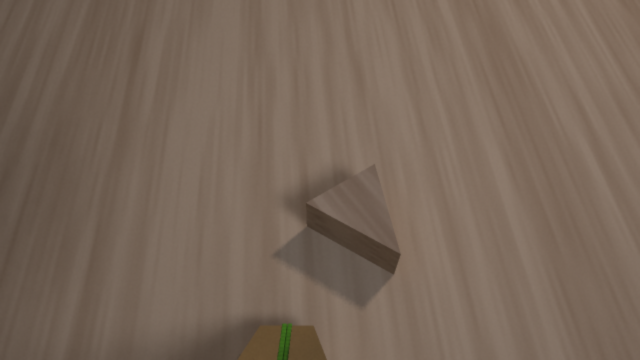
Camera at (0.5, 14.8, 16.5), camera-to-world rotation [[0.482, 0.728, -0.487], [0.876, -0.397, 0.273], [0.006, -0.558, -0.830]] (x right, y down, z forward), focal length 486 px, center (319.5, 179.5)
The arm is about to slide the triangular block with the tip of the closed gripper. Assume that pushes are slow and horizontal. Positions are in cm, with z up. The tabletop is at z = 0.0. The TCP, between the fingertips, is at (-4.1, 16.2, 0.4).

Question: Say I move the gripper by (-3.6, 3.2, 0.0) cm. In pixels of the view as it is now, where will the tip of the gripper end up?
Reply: (319, 212)

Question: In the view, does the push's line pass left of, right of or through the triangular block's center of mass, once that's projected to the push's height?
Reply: Left of it

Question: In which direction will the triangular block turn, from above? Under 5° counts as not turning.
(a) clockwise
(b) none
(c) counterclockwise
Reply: a
